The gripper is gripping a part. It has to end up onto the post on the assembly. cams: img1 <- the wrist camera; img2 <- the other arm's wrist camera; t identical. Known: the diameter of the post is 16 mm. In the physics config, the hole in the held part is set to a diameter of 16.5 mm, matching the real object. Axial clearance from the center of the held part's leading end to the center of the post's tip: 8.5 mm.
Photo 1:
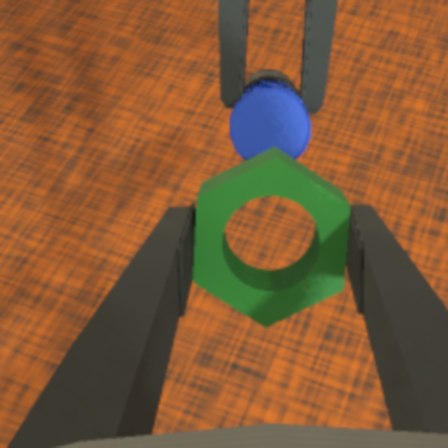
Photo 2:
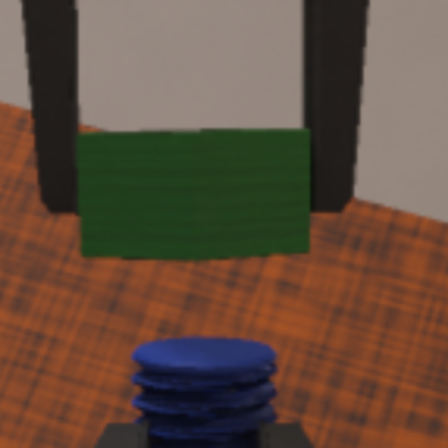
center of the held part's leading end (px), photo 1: [269, 226]
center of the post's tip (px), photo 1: [269, 128]
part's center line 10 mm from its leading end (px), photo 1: [270, 239]
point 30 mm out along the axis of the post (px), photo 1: [270, 144]
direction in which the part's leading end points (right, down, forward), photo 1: [-0.04, -0.18, 0.98]
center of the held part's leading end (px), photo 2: [195, 249]
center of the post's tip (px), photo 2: [204, 349]
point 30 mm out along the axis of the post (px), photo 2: [204, 60]
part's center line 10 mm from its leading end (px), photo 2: [194, 162]
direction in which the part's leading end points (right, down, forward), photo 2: [0.02, 0.98, 0.18]
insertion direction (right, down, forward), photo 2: [0.00, 0.98, 0.22]
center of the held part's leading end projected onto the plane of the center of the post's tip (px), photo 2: [196, 321]
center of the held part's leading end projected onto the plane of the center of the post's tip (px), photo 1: [269, 217]

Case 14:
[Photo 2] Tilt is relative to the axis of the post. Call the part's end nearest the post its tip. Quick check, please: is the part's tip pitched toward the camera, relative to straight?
Yes

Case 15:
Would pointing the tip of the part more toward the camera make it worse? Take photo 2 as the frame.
Yes

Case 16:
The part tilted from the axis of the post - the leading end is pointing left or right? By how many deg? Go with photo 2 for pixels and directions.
right, 1°

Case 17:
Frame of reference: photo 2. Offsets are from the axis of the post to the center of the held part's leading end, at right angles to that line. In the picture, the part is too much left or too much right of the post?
Too much left

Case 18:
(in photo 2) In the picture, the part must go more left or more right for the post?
More right

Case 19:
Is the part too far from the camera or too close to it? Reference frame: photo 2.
Too far from the camera, by 17.2 mm.

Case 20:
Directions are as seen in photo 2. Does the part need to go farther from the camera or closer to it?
Closer to the camera, by 17.2 mm.

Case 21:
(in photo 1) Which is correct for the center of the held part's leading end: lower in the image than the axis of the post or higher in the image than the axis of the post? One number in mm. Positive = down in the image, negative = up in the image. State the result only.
17.2

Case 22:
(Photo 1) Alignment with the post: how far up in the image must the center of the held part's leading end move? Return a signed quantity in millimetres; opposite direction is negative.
17.2
